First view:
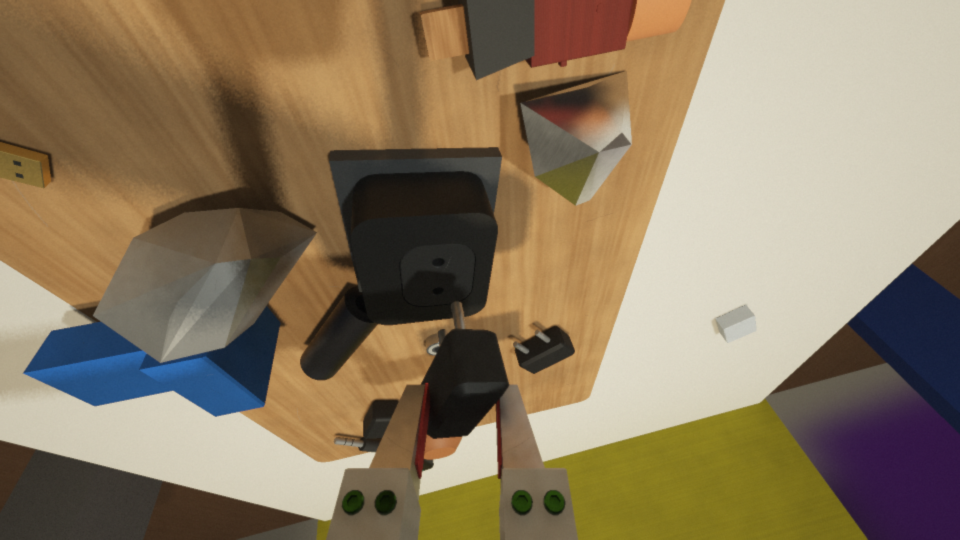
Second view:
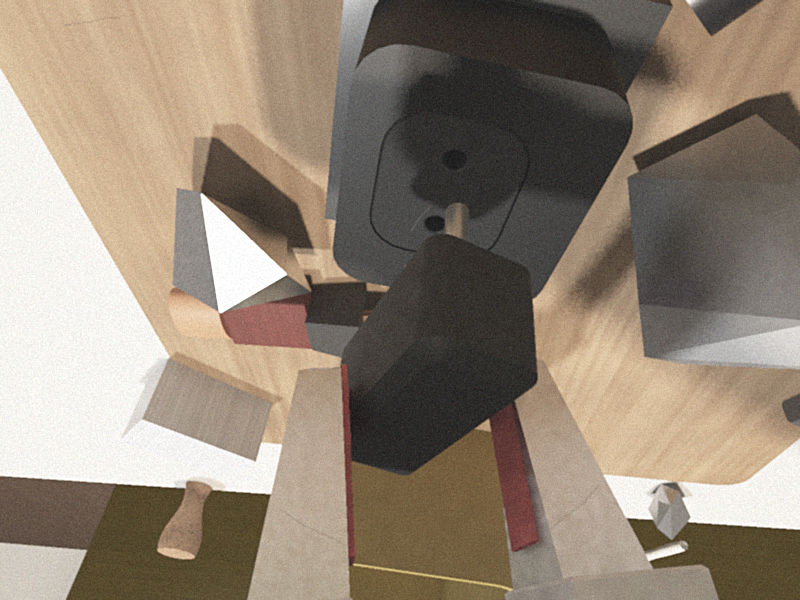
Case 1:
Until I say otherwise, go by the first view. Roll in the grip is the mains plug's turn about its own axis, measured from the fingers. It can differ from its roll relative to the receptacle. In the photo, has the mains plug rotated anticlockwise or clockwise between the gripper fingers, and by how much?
It has rotated 21° clockwise between the fingers.
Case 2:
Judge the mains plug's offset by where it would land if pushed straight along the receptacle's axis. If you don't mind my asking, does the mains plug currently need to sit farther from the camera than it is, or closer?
closer
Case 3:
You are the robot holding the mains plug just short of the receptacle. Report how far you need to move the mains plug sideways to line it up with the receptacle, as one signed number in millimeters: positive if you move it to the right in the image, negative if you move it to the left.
-1.6 mm
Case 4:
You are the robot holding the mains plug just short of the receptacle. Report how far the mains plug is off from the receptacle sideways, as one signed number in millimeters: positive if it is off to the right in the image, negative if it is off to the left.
+1.6 mm
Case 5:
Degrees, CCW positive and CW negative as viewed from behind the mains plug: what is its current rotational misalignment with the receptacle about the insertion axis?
-16°
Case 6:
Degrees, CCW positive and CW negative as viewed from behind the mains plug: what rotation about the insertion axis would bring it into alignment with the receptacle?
16°
